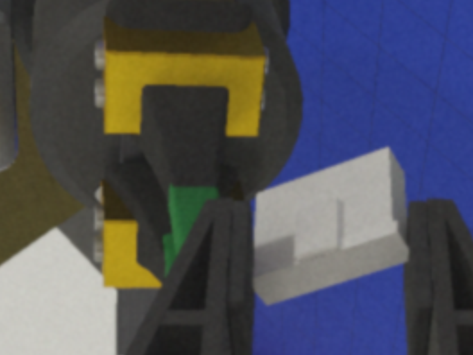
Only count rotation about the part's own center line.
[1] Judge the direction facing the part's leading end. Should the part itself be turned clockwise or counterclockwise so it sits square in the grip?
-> counterclockwise
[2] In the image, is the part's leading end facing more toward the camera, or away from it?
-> away
